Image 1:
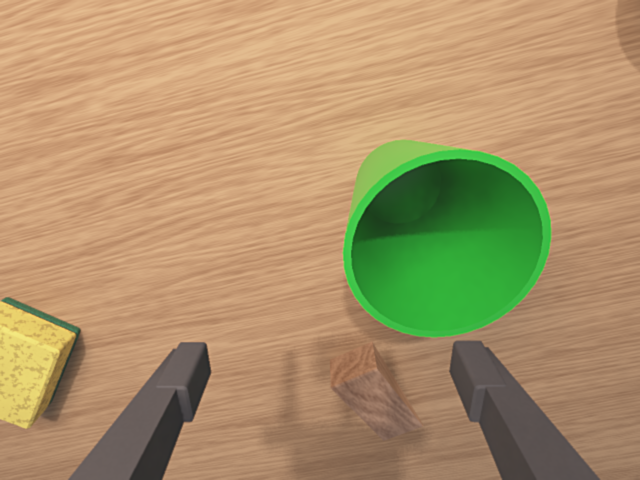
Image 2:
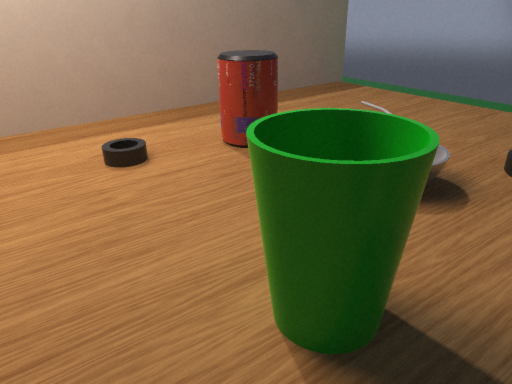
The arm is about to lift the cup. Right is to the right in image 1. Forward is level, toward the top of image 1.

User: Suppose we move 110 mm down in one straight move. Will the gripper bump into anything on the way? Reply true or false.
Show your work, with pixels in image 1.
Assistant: Path of the gripper's tip: [329, 357] to [327, 215]
Height above the table: 178 mm to 68 mm
Nothing is in the way.
Answer: false

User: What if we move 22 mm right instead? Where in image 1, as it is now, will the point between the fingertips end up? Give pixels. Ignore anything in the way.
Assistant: [414, 357]

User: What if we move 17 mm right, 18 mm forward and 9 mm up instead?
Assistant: [408, 321]

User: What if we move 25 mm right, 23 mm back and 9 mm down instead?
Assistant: [410, 398]

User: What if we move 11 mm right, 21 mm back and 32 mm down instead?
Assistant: [358, 344]
